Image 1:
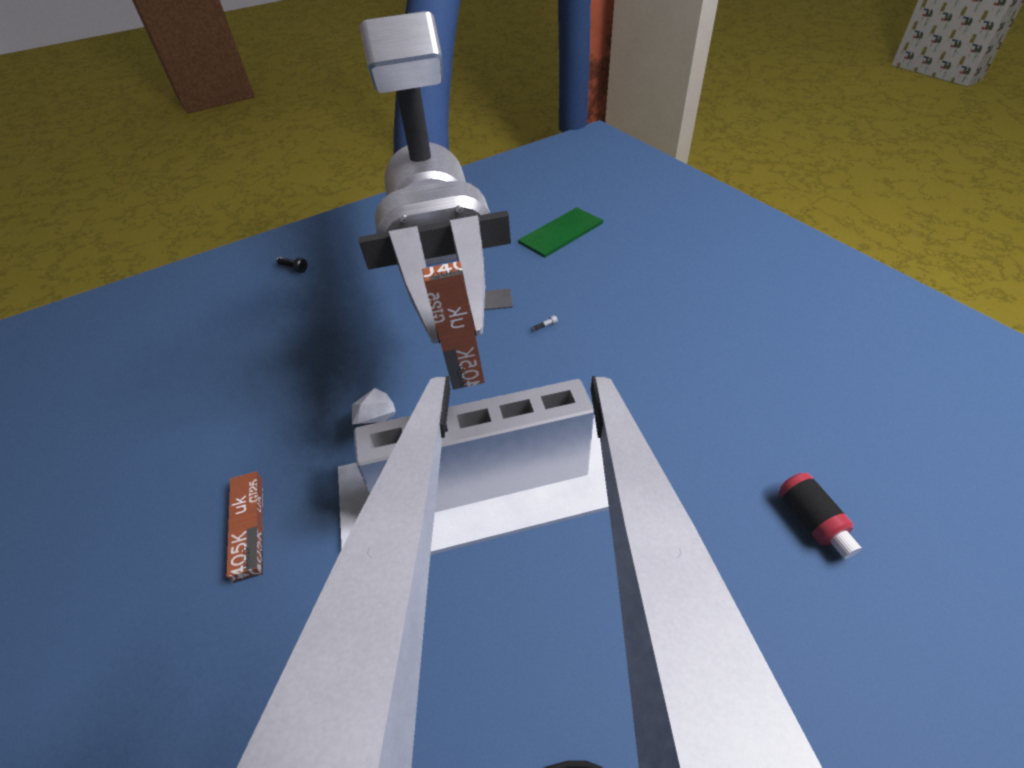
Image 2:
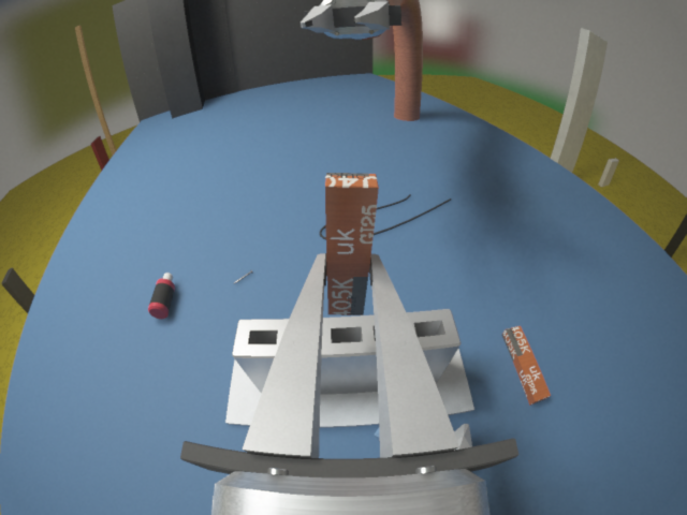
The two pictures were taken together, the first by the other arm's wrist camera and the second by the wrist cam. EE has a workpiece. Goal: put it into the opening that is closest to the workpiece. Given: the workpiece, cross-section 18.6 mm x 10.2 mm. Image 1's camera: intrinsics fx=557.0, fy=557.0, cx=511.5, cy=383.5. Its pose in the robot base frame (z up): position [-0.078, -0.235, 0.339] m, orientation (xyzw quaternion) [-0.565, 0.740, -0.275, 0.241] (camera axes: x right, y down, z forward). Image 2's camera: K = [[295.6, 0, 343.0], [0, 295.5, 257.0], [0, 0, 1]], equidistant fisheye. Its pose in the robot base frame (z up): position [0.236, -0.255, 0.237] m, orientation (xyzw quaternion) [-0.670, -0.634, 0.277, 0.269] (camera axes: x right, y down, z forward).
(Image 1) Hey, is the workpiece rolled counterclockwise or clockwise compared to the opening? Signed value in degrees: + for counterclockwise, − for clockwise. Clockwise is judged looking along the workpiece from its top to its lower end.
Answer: -2

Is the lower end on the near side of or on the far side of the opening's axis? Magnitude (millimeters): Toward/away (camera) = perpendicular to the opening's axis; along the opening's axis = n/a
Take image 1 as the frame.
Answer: Far side, 2 mm

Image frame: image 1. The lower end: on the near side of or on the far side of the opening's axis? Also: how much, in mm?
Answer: Far side, 2 mm

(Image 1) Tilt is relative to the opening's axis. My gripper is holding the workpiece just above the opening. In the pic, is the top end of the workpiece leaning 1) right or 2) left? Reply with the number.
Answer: 2
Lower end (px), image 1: (467, 380)
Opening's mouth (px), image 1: (474, 418)
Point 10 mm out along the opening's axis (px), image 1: (472, 407)
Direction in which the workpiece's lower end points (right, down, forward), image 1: [0.10, 0.67, 0.74]
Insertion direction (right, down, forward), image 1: [0.05, 0.68, 0.73]
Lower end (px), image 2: (345, 307)
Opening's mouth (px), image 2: (346, 335)
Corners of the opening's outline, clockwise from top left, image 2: (330, 328), (361, 326), (362, 341), (330, 343)
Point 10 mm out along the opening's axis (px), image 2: (346, 326)
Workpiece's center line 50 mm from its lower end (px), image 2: (349, 236)
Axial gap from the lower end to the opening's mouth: 32 mm
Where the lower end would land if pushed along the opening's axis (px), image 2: (347, 337)
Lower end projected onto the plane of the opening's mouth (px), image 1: (473, 416)

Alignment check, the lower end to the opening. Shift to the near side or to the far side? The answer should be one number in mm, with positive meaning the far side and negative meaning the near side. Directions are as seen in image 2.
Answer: +2
